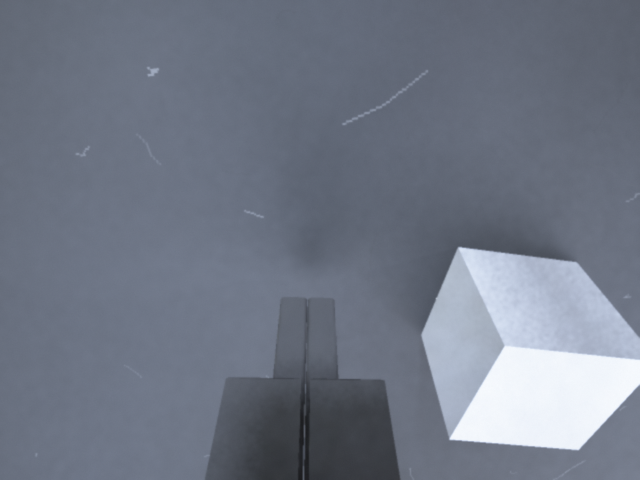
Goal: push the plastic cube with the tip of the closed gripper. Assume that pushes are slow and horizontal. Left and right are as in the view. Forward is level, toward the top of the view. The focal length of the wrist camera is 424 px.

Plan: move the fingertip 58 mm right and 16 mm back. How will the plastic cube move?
It slides, and turns counterclockwise by about 15° (seen from above).
